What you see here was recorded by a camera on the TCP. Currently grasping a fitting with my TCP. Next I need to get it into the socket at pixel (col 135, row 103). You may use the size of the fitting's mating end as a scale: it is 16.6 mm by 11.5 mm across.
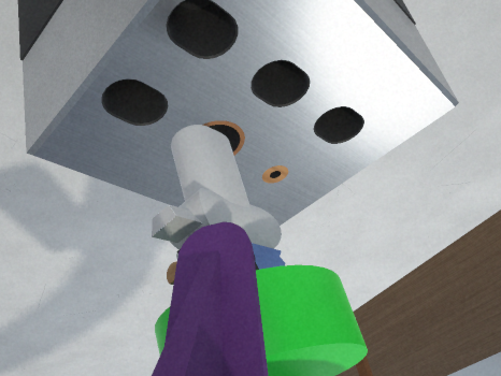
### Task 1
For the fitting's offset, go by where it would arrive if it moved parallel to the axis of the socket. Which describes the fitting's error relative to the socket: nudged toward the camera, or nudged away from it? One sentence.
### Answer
It's nudged toward the camera.

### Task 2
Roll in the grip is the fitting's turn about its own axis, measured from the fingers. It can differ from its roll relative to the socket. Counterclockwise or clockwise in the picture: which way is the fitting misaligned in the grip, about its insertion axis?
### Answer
counterclockwise

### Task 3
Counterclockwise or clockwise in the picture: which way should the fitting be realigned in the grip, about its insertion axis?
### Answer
clockwise

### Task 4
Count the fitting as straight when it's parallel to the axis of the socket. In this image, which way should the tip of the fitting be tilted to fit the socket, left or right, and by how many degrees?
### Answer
Right, 2 degrees

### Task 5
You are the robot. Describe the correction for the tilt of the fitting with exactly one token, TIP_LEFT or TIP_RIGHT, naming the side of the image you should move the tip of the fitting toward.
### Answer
TIP_RIGHT

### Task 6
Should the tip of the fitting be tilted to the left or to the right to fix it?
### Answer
The tip should be tilted to the right.

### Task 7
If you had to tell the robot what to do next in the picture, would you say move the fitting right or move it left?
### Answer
I'd say move it left.

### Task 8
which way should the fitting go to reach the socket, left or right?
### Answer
left

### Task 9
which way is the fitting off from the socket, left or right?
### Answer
right

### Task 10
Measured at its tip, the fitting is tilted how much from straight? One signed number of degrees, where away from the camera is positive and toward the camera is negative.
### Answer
-2°

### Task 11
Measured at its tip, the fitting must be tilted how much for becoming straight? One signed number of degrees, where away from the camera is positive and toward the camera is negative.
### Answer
+2°

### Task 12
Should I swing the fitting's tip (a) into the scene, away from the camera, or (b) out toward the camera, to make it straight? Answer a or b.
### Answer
a
